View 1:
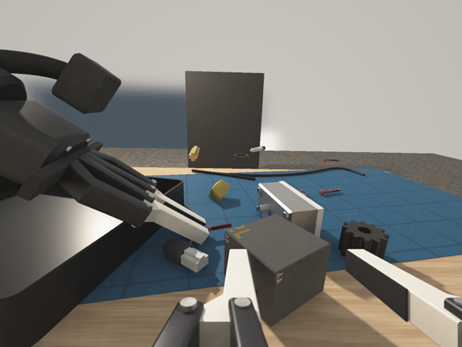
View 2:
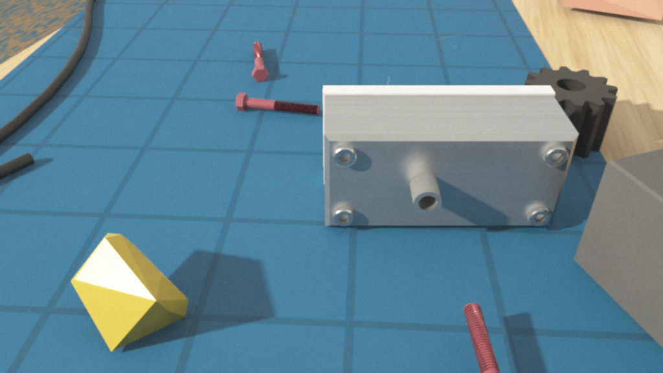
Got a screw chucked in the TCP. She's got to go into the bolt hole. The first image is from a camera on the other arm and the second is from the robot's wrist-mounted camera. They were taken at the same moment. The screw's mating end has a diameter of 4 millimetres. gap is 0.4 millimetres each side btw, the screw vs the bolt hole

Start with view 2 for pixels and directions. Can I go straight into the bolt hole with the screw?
No. Swing the screw's rear end 4 degrees toward the camera, pivoting on its tip. Shift the screw 4.5 mm left and 10.6 mm toward the camera. Then guide it straight in.

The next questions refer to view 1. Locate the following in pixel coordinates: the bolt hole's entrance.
[259, 209]

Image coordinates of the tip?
[231, 224]

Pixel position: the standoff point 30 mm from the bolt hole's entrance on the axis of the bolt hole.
[227, 212]

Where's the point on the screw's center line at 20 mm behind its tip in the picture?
[208, 229]

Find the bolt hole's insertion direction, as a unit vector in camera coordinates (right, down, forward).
[0.97, -0.05, 0.25]

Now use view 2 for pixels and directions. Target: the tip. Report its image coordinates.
[471, 307]

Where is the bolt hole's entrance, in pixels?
[427, 203]

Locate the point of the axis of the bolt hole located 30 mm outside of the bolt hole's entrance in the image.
[445, 286]

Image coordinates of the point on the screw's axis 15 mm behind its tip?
[487, 363]

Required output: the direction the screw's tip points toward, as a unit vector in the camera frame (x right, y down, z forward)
[-0.04, -0.63, 0.77]

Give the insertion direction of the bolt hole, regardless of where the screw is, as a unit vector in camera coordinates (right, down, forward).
[0.00, -0.59, 0.81]

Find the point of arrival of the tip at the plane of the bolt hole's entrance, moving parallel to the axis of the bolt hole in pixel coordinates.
[451, 228]

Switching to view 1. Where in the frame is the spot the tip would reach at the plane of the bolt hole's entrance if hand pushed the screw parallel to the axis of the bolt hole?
[261, 221]

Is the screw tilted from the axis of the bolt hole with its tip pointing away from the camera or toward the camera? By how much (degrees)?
away, 1 degree
